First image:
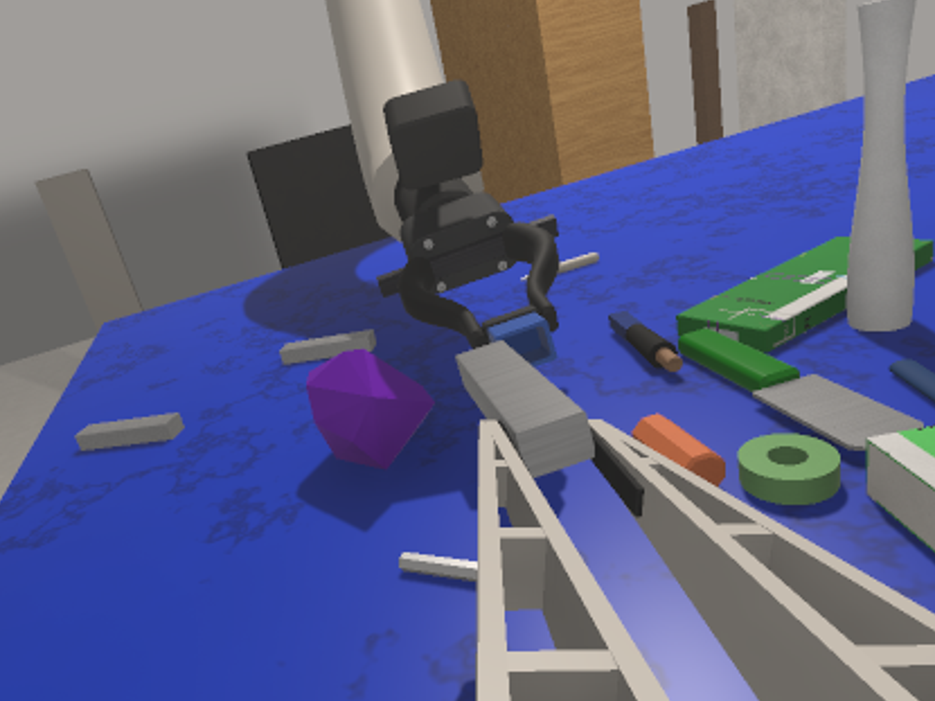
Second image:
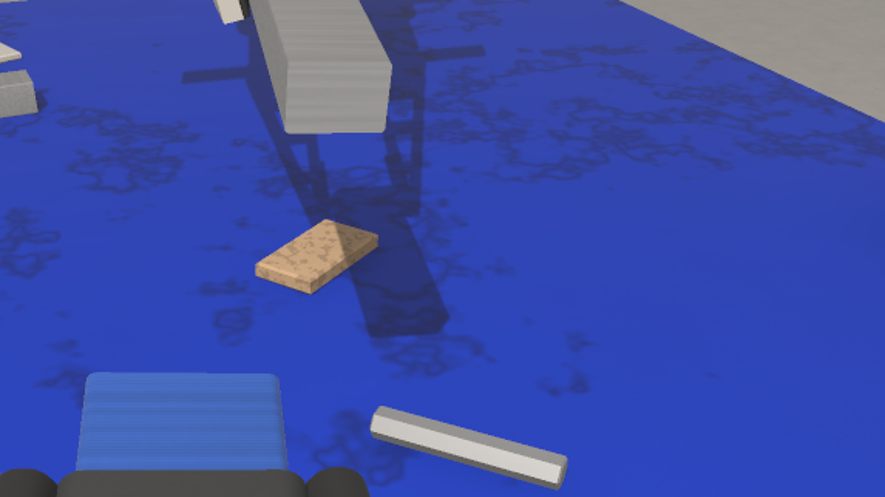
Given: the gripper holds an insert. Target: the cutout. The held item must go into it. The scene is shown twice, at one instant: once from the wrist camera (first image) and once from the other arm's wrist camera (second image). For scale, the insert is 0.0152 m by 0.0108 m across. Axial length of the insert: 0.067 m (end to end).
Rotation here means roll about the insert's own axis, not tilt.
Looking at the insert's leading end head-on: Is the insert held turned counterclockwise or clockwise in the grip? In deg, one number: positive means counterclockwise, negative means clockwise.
-17

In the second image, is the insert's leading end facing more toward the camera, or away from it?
Toward

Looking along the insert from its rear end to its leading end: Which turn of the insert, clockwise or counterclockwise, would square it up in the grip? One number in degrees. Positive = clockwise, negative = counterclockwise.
+17
